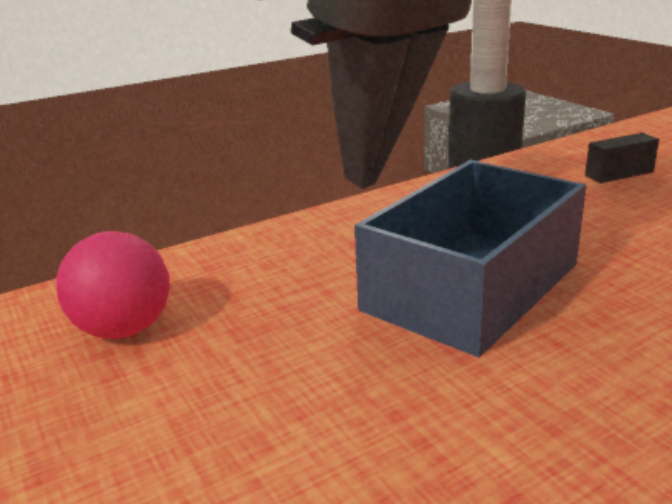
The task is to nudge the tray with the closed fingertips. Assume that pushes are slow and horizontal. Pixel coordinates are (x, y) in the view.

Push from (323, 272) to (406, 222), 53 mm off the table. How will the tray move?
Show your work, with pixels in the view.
In the view, it goes mostly right.
The center of mass is at (473, 255). Projected to the push's height, it's at (475, 212).
The push's line passes above the center of mass.
Pushing right, above the center of mass, turns it clockwise.
Answer: It slides, and turns clockwise by about 10° (seen from above).
